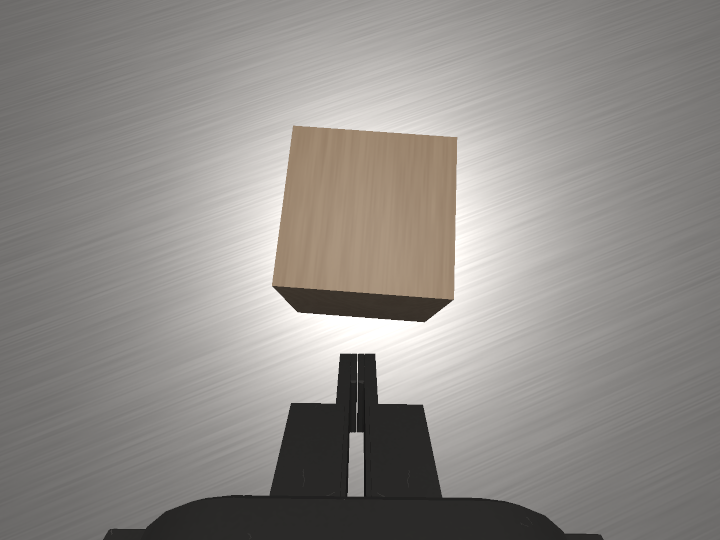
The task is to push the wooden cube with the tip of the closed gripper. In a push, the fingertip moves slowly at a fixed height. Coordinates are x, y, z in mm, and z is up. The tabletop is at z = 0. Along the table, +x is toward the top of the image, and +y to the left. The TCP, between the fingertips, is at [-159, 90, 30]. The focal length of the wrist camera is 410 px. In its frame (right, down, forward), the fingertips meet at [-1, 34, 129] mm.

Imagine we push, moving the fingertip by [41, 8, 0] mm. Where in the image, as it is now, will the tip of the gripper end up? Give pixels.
[335, 252]

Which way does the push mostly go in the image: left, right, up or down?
up

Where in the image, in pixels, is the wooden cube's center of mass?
[367, 236]

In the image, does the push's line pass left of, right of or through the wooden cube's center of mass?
Left of it

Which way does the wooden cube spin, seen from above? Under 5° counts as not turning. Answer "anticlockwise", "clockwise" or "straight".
clockwise
